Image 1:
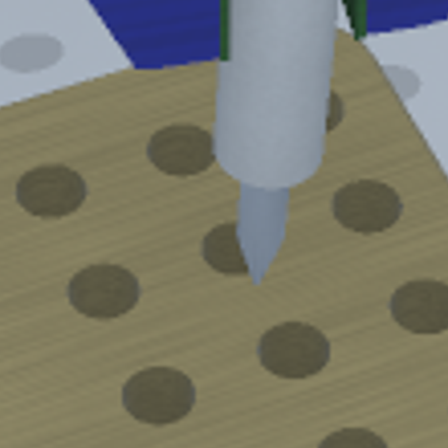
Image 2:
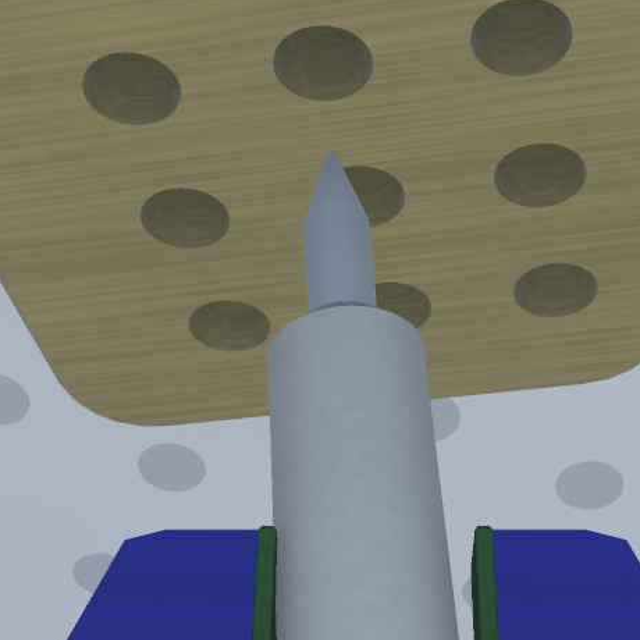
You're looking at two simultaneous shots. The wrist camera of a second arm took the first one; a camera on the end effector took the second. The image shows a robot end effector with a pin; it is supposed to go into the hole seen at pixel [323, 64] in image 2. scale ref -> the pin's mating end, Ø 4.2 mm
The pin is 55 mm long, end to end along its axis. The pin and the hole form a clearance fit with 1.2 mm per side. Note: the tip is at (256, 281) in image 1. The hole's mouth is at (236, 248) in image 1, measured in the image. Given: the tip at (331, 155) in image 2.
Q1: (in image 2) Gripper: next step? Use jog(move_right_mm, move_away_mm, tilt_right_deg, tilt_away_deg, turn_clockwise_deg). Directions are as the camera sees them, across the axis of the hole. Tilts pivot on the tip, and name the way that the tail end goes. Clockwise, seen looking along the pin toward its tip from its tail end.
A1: jog(-0.7, -6.1, -4, 1, 0)
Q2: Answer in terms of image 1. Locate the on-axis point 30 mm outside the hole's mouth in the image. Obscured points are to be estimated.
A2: (230, 8)
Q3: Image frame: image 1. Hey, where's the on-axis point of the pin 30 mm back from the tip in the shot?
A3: (278, 35)
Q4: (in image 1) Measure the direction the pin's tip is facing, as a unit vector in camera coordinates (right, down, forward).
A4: [-0.12, 0.55, 0.83]
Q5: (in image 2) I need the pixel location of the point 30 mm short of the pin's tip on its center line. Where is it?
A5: (360, 548)
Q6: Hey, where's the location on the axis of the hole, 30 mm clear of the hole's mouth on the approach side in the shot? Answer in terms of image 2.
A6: (307, 453)
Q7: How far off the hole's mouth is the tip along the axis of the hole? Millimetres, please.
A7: 2.3 mm
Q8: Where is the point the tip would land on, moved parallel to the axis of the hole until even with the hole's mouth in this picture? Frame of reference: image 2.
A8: (331, 131)
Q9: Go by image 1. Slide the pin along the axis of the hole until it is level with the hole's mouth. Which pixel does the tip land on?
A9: (256, 298)
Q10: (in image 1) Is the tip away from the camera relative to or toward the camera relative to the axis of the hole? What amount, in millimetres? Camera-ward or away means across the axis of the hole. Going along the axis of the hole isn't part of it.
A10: toward, 5.9 mm
